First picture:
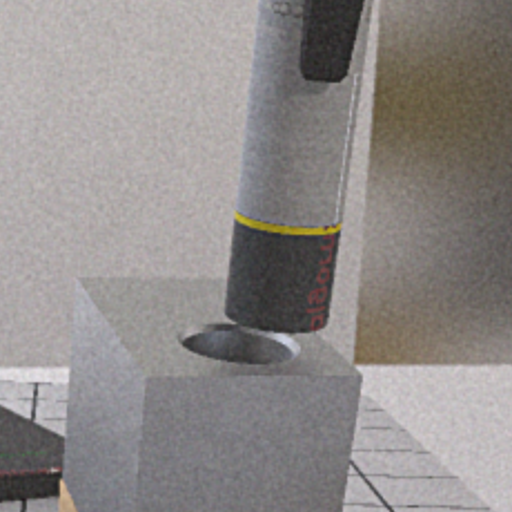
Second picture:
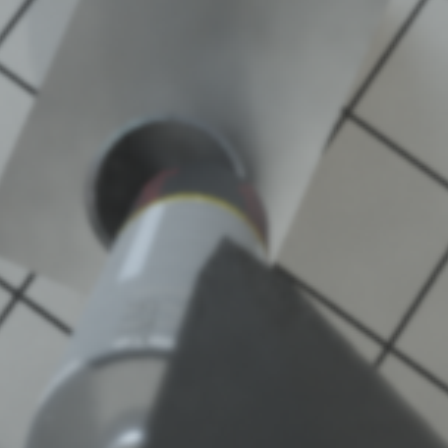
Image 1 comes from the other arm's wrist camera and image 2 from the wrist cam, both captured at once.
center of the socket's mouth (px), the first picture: (238, 342)
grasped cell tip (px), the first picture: (275, 318)
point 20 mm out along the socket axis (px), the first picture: (249, 246)
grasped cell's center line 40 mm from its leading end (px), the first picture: (300, 116)
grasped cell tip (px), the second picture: (199, 232)
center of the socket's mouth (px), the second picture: (165, 194)
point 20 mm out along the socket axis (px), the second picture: (151, 232)
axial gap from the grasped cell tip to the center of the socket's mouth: 0.6 cm
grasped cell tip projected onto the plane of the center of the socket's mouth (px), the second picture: (201, 221)
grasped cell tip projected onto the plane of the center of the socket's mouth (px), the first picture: (272, 345)
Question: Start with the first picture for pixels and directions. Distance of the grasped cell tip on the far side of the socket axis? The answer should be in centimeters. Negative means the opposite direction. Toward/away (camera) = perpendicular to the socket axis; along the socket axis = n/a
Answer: 0.1
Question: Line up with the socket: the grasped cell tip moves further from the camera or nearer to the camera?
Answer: nearer
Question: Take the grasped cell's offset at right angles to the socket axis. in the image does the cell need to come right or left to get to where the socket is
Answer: left
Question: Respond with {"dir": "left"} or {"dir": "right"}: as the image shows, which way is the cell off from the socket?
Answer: {"dir": "right"}
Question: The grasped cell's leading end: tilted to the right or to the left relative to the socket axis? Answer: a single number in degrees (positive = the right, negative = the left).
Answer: 0.0
